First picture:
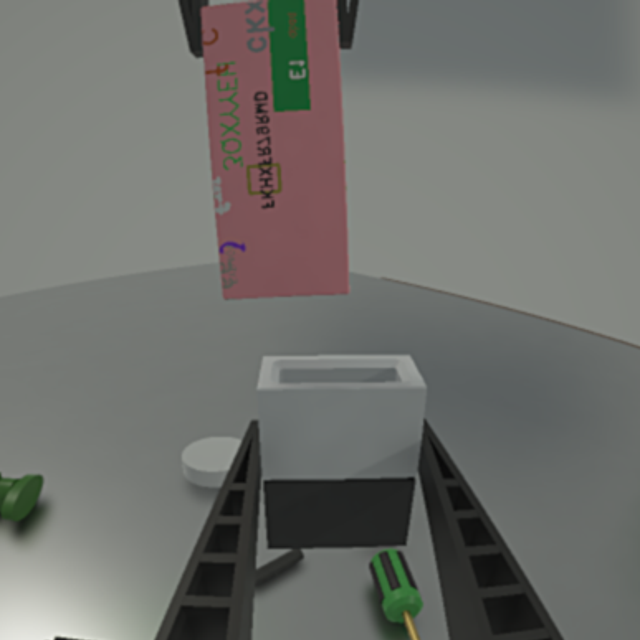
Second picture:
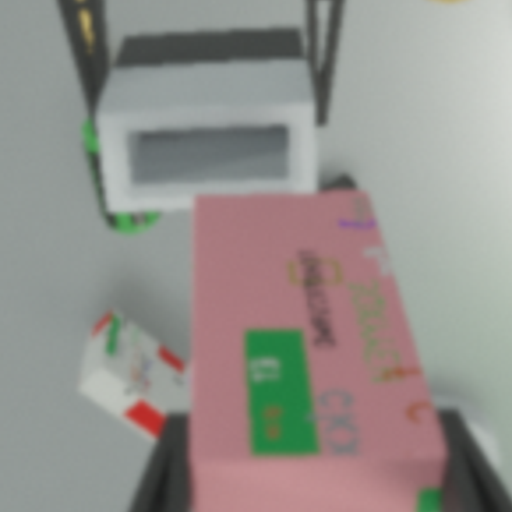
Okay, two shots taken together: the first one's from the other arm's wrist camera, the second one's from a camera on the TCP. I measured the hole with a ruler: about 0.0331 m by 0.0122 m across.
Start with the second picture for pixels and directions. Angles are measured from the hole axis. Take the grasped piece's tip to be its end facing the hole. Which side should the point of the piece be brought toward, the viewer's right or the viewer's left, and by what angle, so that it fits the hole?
The viewer's right, 2°
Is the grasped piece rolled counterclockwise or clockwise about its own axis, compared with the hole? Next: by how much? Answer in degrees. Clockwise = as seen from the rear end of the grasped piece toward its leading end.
Clockwise, 2 degrees
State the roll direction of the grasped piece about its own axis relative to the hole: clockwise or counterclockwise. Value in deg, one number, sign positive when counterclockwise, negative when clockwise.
-2
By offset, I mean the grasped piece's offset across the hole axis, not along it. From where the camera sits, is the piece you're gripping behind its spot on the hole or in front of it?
Behind
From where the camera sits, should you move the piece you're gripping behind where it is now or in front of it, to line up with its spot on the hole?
In front
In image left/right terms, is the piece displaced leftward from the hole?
No
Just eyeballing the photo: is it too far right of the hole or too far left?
It's too far right.
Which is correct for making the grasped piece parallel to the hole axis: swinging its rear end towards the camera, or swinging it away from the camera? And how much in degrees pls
0 degrees
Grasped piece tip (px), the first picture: (286, 291)
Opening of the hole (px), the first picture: (340, 370)
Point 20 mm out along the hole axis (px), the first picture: (341, 298)
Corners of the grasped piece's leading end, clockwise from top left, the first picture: (231, 290), (345, 285), (347, 294), (225, 300)
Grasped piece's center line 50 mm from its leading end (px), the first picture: (275, 99)
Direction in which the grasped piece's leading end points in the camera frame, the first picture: [0.05, 0.90, 0.43]
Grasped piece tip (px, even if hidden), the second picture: (281, 218)
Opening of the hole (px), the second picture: (208, 159)
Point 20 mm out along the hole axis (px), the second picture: (204, 201)
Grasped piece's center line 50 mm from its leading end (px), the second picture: (303, 375)
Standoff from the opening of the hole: 20.9 mm
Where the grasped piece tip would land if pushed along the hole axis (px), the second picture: (278, 172)
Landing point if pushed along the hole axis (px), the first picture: (288, 365)
